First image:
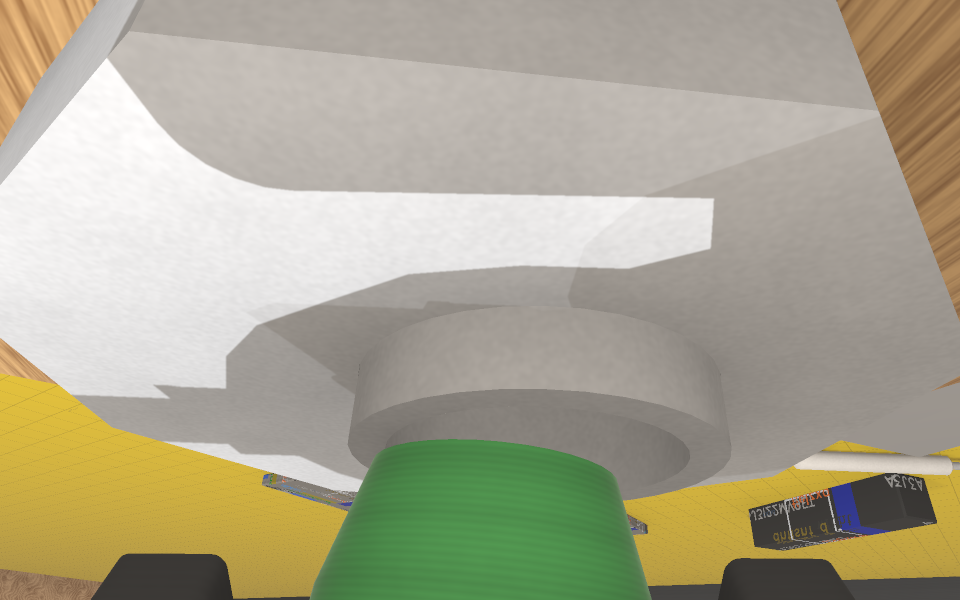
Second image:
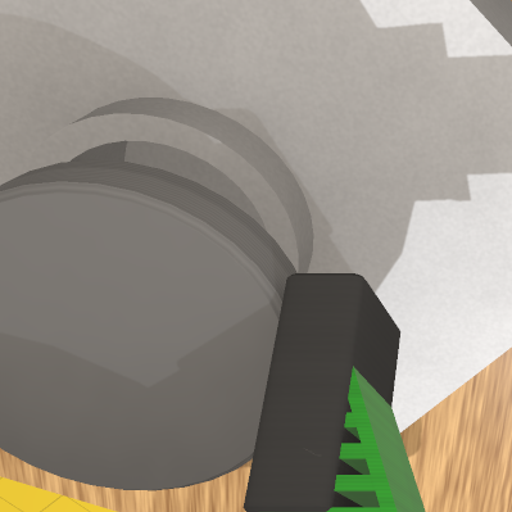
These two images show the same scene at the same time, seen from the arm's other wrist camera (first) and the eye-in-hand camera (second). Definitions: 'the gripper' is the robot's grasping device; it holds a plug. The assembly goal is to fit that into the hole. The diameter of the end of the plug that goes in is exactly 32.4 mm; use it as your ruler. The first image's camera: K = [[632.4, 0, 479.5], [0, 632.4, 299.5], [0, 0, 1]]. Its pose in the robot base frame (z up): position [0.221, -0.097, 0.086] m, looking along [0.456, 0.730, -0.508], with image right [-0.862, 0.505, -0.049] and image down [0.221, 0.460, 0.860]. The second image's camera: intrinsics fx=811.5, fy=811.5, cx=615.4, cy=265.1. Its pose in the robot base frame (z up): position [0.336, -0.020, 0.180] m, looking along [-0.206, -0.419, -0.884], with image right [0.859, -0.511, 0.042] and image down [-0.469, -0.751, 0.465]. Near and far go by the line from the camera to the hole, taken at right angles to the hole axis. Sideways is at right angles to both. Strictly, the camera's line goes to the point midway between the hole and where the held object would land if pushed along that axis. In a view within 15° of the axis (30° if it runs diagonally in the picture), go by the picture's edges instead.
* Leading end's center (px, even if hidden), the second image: (186, 265)
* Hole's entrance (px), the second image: (160, 243)
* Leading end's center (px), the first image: (493, 477)
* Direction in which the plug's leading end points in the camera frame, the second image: [-0.09, -0.45, 0.89]
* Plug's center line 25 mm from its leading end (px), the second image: (110, 354)
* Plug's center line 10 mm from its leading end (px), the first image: (485, 579)
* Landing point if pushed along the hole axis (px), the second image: (194, 257)
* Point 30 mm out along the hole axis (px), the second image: (47, 353)
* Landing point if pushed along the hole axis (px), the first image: (494, 452)
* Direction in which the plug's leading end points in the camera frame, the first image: [0.09, -0.87, 0.49]

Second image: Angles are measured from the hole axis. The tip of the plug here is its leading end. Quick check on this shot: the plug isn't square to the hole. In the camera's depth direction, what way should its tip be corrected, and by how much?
Toward the camera, 3°
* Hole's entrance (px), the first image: (534, 461)

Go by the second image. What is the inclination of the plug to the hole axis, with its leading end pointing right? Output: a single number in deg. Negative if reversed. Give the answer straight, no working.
-1

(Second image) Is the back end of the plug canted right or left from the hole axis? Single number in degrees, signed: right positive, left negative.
1

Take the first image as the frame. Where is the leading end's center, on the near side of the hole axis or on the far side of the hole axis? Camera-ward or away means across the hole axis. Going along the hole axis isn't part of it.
Near side
